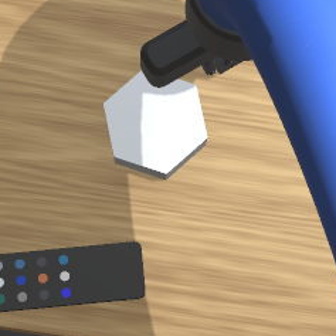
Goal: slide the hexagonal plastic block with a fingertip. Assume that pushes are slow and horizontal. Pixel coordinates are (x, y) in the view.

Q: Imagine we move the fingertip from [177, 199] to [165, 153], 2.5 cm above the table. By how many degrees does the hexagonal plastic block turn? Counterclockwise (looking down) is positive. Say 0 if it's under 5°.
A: 0

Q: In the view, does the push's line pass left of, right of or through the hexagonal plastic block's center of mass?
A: Through it

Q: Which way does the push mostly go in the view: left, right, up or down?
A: up
